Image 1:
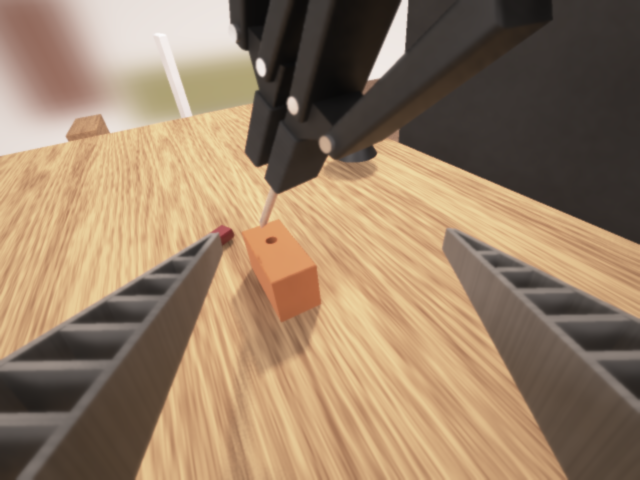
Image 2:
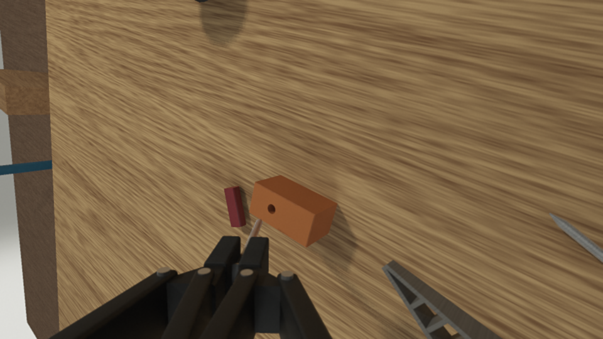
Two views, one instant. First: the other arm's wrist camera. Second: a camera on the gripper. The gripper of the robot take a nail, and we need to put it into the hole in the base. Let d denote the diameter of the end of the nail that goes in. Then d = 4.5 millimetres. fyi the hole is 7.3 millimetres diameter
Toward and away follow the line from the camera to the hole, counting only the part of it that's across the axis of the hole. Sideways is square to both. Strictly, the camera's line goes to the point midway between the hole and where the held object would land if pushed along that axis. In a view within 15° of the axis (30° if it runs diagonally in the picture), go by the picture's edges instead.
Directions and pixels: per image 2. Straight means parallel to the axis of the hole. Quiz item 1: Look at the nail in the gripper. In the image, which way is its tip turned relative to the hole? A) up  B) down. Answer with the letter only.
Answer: A

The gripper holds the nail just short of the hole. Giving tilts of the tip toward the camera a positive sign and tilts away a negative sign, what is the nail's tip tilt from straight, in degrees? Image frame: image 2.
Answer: -31°

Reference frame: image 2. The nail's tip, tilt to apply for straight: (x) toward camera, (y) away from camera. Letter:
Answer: x

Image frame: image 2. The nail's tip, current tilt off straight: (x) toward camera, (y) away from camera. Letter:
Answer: y

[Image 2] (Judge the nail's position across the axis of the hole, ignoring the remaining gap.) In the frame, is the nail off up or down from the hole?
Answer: down

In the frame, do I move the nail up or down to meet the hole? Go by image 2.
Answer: up

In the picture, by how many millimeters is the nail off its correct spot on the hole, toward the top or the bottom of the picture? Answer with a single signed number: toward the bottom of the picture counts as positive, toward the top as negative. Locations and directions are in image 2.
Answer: +3.5 mm

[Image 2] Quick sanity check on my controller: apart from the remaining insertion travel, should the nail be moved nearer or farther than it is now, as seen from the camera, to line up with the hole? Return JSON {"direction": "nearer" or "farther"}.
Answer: {"direction": "nearer"}
